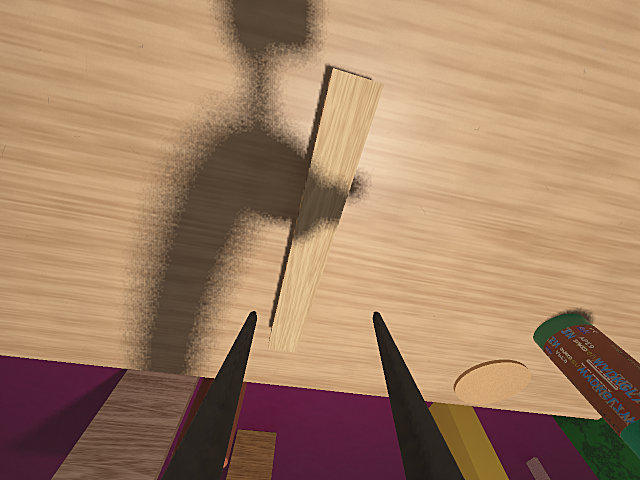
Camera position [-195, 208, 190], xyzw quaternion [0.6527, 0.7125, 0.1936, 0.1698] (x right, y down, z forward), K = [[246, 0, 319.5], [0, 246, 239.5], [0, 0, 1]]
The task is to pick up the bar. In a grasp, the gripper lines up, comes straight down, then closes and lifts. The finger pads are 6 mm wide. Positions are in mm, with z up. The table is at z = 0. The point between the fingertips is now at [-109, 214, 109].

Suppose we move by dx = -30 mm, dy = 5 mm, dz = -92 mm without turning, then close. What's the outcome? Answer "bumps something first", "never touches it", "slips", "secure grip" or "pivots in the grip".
secure grip

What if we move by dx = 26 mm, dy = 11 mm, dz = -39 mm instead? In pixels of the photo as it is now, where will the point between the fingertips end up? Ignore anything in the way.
[328, 299]

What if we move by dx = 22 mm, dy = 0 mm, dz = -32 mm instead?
[312, 301]

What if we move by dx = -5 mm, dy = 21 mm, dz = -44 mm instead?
[350, 256]

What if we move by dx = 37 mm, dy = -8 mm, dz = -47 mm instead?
[299, 301]
